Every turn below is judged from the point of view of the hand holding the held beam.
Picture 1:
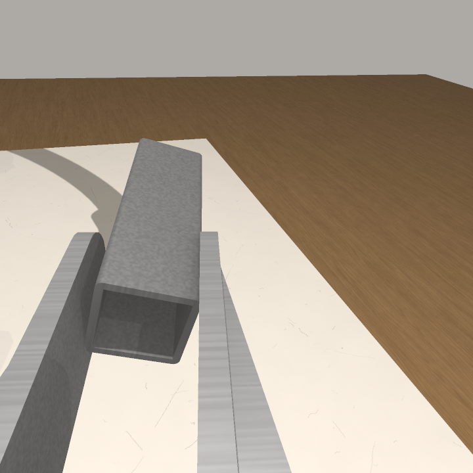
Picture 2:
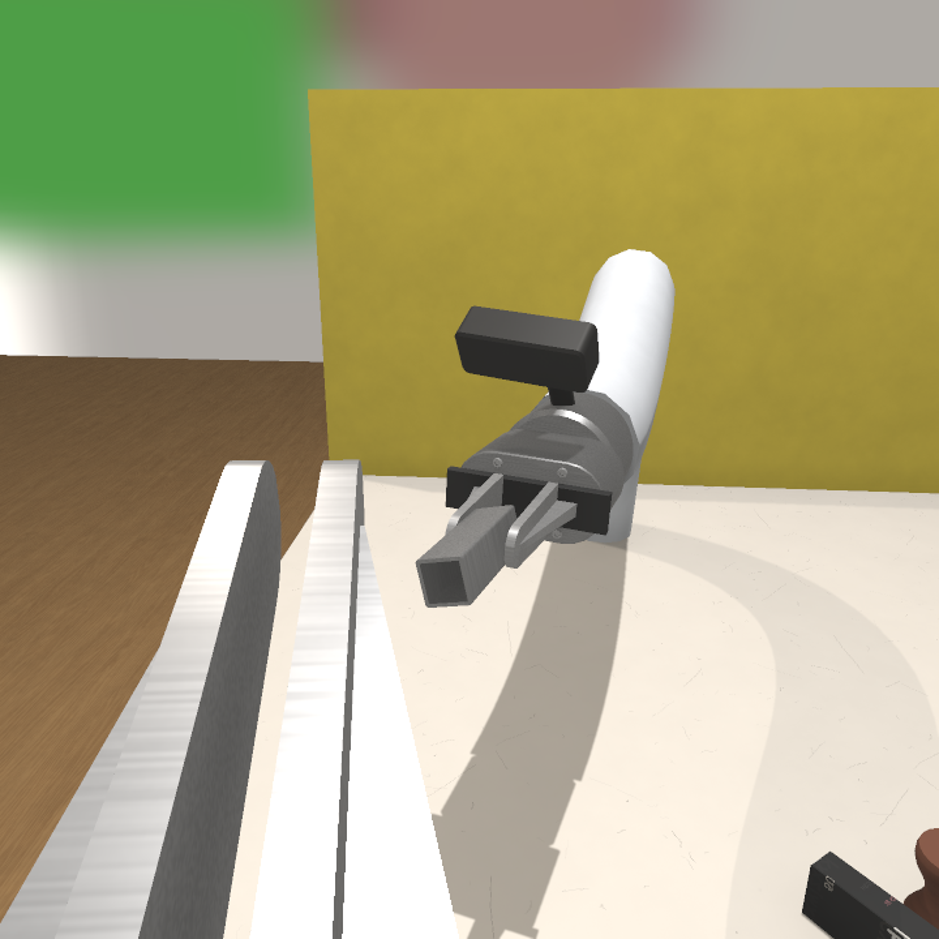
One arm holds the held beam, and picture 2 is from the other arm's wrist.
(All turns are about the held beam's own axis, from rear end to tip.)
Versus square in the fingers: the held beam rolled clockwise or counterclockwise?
clockwise
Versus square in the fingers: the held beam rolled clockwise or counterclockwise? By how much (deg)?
clockwise, 16°
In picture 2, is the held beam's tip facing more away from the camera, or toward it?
toward
